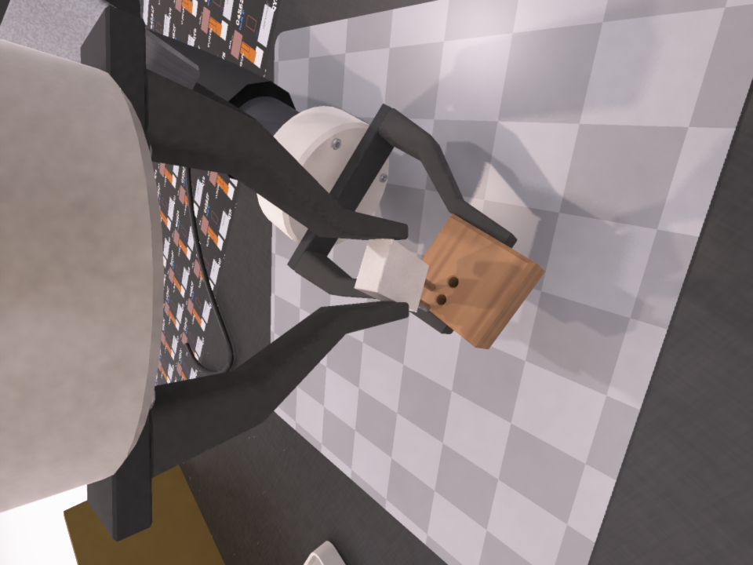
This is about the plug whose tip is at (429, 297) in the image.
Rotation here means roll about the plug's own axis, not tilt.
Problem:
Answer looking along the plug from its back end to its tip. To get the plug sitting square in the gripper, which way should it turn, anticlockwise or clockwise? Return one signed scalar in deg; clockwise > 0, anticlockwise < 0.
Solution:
-7.6
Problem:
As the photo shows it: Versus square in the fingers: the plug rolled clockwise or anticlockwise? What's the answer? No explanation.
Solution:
clockwise
